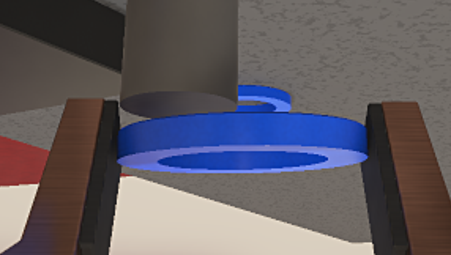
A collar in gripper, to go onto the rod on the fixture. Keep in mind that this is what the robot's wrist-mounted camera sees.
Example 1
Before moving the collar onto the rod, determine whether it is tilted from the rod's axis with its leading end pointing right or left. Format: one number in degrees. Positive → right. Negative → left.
-1.4

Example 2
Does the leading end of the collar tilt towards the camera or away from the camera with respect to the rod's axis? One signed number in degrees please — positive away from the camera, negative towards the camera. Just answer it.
-4.6

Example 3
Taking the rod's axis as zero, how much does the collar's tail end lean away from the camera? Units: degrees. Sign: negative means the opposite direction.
+4.6

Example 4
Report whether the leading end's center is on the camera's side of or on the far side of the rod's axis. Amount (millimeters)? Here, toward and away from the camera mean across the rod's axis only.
7.7 mm to the far side

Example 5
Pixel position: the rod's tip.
(178, 106)

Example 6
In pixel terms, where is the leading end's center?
(242, 131)

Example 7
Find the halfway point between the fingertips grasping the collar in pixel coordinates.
(242, 129)

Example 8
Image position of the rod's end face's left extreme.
(119, 106)

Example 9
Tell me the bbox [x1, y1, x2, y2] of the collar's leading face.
[118, 111, 365, 147]

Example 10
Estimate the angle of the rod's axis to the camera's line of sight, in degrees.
75.6

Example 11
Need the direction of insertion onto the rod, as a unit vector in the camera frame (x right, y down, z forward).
[0.00, -0.90, 0.43]

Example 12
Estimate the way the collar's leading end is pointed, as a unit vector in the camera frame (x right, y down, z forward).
[-0.02, -0.93, 0.36]

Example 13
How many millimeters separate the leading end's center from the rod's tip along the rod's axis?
2.4 mm

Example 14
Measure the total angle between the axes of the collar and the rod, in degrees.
4.8
